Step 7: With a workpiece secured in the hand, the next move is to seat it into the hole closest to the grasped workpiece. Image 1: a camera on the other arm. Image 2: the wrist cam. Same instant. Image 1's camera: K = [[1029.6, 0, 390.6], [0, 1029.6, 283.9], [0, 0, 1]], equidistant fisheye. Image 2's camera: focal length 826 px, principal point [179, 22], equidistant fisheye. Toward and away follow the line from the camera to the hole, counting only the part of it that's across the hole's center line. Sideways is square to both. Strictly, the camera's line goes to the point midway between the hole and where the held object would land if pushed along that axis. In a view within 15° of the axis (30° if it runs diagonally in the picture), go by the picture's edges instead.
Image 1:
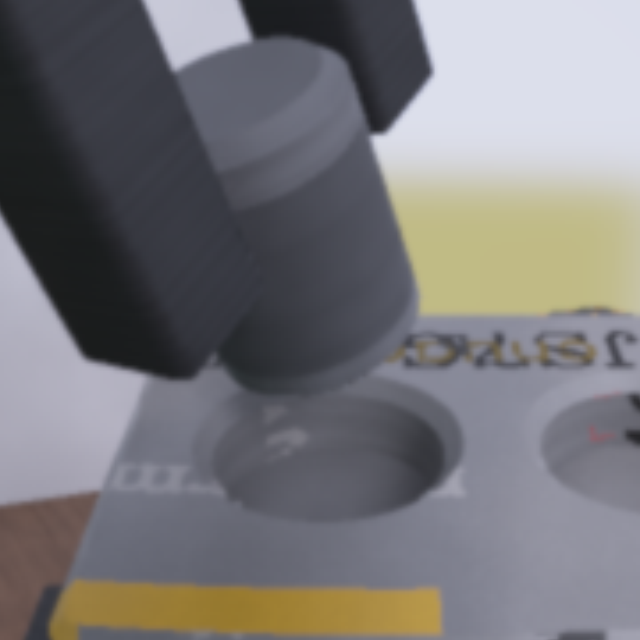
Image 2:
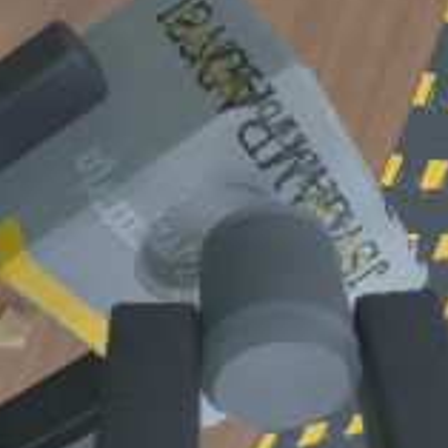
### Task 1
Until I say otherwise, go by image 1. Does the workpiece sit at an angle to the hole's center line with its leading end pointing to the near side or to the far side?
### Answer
far side
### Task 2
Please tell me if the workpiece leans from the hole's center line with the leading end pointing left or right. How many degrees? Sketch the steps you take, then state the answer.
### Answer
Leading end at [322, 332]
30 mm back along its center line: [231, 106]
If it were straight, that would be at [315, 69]
The difference has a component of 82.5 px left
At about 10.1 px/mm, that's 82.5 / 10.1 = 8.2 mm
Its back end leans asin(8.2 / 30) = 16° that way, so its leading end points right
Answer: 16° right
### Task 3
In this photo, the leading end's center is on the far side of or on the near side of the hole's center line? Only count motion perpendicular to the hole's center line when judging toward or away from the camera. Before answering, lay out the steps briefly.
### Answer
Image 1: leading end at [322, 332], hole at [327, 439]
Image 2: leading end at [267, 250], hole at [211, 247]
Let g be the gap along the axis, d the offset away from image 1's camera, and s the offset to the right in image 1
s ≈ -0.2 mm
In image 1 it looks 12.0 mm out along the axis: 0.84 g + 0.55 d = 12.0
In image 2 it looks 8.4 mm across the axis (right is positive): 0.97 d + 0.25 s = 8.4
Solving: g = 8.6 mm, d = 8.7 mm
Answer: far side
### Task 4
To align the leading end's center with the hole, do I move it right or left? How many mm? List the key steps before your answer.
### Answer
Leading end at [322, 332], hole at [327, 439]
Gap along the axis ≈ 8.6 mm
Pushed straight in, it lands at [325, 398]
Its miss has a component of 1.4 px left
Scale that way ≈ 8.88 px/mm
Offset = 1.4 / 8.88 = 0.2 mm
Answer: 0.2 mm right
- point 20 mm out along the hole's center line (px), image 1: [322, 271]
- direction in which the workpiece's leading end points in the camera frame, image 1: [0.26, 0.75, 0.61]
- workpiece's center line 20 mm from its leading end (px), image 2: [276, 330]
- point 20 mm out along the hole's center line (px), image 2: [253, 326]
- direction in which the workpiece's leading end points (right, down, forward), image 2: [0.02, -0.40, 0.92]
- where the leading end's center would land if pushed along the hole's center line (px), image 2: [249, 218]
